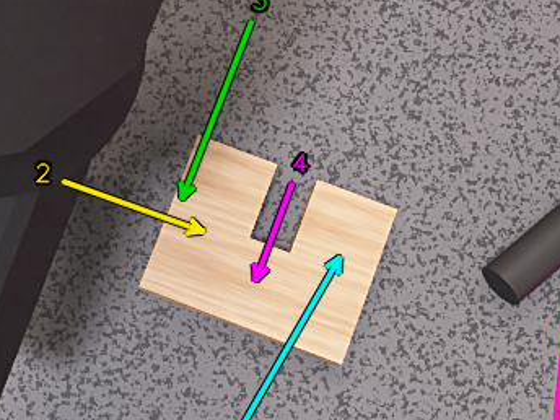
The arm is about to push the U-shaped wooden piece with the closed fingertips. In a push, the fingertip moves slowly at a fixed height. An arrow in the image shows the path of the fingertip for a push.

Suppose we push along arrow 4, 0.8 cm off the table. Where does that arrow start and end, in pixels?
From (291, 184) to (255, 279)

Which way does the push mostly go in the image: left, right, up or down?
down

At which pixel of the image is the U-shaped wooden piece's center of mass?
(265, 254)

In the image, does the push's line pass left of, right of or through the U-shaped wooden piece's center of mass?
Through it

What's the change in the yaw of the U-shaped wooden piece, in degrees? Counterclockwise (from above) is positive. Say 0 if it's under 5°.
0
